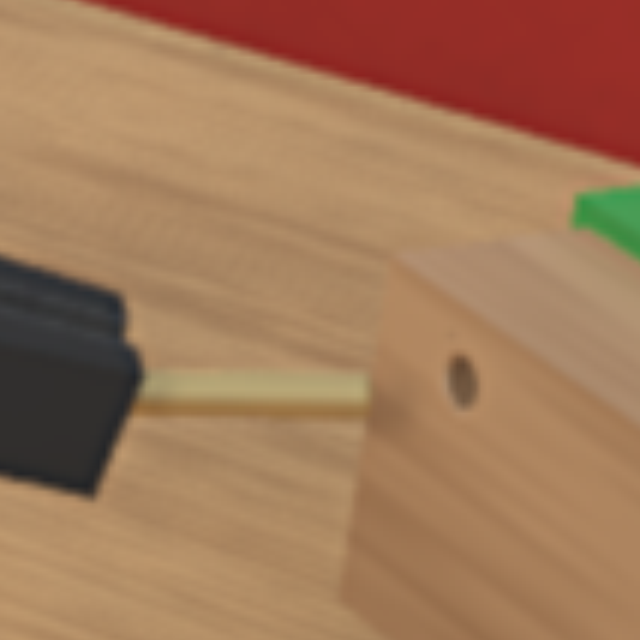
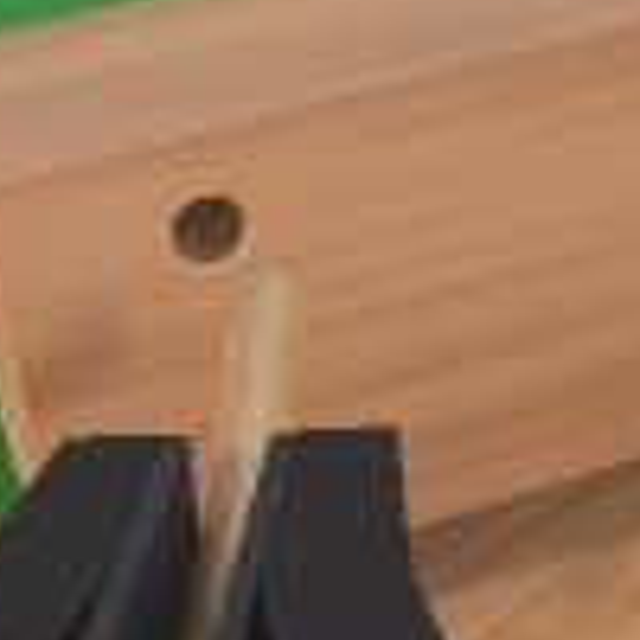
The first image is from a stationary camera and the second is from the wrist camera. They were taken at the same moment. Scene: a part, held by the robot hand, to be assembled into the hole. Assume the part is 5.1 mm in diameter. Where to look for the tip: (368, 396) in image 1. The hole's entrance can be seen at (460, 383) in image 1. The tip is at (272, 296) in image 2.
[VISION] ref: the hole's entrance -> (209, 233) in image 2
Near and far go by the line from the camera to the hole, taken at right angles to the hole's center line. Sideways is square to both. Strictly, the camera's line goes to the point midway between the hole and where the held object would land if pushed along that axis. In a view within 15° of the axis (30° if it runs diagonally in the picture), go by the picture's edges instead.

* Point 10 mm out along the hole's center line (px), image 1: (381, 395)
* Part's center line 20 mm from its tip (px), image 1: (185, 392)
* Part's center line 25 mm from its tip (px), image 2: (243, 504)
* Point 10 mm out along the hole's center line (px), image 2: (247, 293)
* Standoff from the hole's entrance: 12.6 mm
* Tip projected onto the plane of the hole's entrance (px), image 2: (224, 220)
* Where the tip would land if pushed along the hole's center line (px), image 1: (468, 381)

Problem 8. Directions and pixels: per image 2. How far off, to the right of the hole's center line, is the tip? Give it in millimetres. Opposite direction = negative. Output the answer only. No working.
1.5

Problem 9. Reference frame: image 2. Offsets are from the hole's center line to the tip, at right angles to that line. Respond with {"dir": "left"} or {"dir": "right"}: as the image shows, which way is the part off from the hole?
{"dir": "right"}
